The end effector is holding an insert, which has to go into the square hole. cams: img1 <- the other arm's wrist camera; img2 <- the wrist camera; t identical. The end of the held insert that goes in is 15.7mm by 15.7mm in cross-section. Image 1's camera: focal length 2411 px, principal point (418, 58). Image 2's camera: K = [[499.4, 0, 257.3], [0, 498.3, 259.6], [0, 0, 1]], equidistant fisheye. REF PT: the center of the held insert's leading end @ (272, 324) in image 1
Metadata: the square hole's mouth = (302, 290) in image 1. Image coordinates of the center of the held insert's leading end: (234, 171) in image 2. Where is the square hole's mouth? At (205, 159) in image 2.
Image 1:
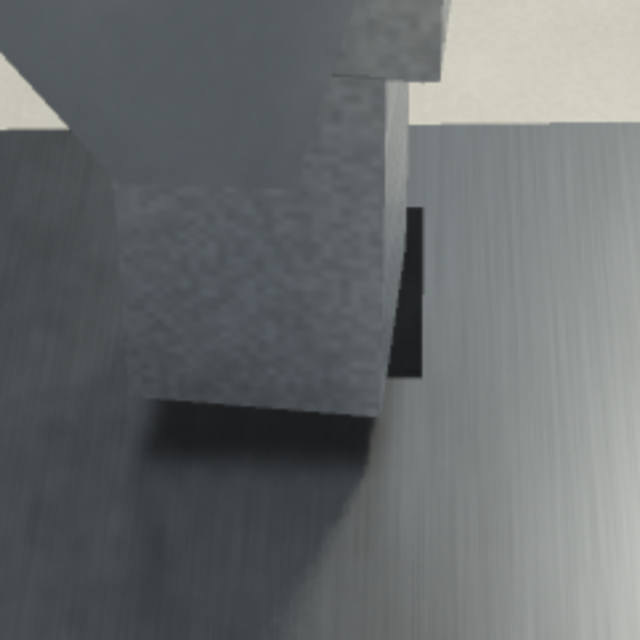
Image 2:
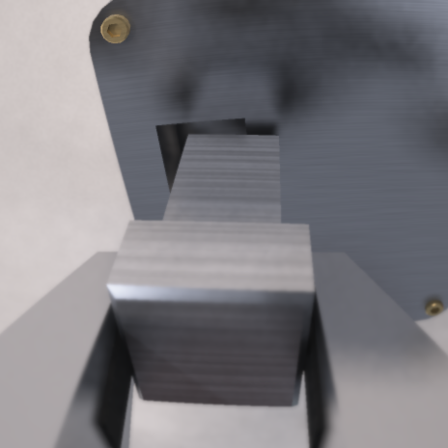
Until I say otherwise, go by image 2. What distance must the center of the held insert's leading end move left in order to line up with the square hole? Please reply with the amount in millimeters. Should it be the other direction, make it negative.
5.5

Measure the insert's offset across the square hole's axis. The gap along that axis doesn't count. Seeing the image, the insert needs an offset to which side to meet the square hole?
The left

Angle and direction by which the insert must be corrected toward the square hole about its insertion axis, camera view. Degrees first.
5° counterclockwise

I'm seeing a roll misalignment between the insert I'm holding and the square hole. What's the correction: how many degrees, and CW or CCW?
5° CCW

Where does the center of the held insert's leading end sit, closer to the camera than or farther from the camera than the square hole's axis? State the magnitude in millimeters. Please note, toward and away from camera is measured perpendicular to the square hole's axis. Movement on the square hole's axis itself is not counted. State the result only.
Farther, 0.5 mm

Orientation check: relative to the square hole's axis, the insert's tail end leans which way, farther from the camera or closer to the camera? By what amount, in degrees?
Closer, 2 degrees

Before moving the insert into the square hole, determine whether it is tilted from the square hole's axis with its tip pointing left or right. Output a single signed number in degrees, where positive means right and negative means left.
2

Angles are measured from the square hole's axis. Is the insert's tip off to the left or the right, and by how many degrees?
The right, 2°

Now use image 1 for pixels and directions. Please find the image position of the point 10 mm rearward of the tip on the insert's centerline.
(269, 209)

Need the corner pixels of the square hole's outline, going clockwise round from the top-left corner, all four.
(192, 209), (423, 207), (422, 377), (173, 380)

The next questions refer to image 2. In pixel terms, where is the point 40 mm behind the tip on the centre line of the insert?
(214, 343)

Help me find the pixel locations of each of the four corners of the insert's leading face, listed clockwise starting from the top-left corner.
(192, 135), (275, 137), (272, 204), (197, 202)

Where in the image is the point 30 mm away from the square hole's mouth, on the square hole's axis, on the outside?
(187, 274)

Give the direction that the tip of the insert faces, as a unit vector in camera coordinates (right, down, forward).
[0.02, -0.66, 0.75]

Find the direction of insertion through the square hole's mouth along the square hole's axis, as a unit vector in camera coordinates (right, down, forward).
[0.00, -0.69, 0.72]

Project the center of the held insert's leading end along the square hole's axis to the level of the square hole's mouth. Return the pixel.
(234, 164)

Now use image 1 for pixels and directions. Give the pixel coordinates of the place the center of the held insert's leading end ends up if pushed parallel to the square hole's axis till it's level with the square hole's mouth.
(274, 347)
